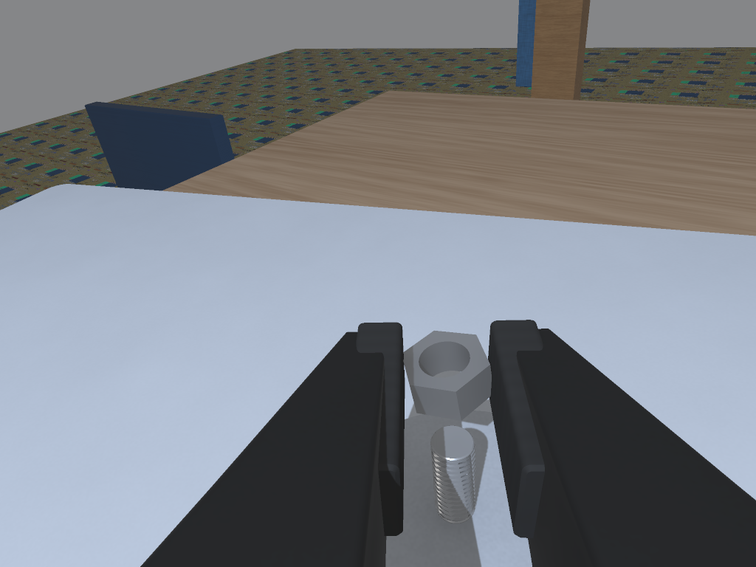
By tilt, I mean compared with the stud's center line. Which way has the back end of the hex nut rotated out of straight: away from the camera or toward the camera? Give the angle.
Toward the camera, 1.8°

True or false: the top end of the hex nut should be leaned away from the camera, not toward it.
True

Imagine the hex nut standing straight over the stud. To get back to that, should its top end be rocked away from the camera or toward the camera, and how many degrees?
Away from the camera, 1.8 degrees.

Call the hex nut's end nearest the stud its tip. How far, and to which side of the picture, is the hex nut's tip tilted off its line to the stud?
6.0° to the right

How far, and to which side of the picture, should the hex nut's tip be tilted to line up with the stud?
6.0° to the left

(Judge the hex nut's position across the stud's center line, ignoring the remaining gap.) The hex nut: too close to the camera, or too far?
Too far
